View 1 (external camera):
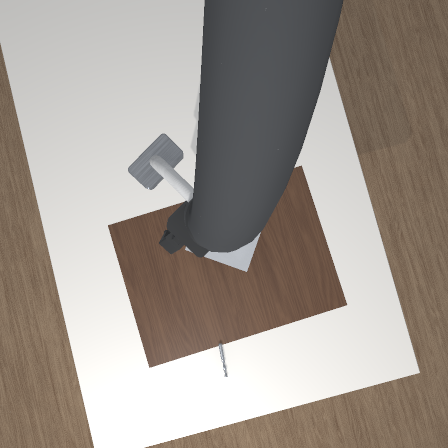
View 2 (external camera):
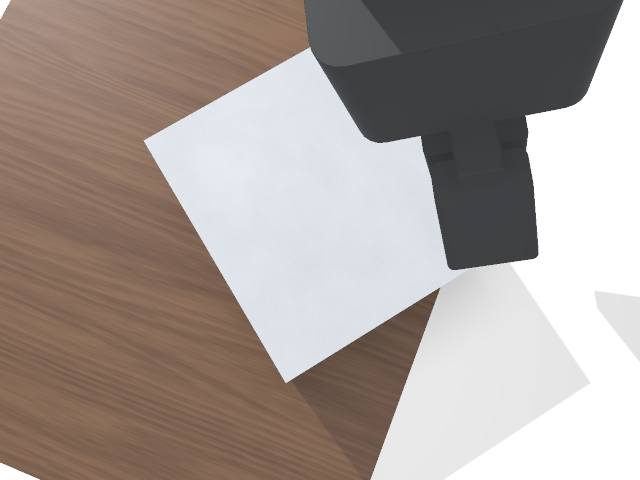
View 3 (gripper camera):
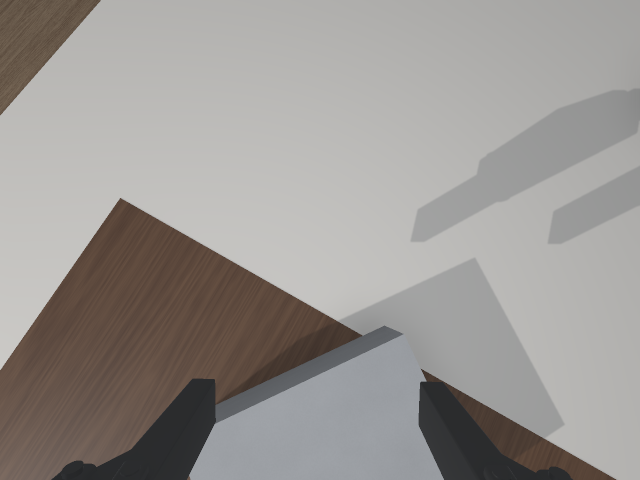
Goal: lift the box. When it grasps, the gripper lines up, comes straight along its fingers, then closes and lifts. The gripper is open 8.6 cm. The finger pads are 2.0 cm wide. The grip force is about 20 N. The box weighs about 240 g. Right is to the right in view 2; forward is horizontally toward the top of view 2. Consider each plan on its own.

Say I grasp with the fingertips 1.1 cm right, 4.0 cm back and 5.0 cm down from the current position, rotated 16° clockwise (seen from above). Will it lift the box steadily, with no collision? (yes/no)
no

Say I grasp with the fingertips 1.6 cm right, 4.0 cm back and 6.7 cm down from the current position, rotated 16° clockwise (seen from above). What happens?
It slips out as the fingers close.
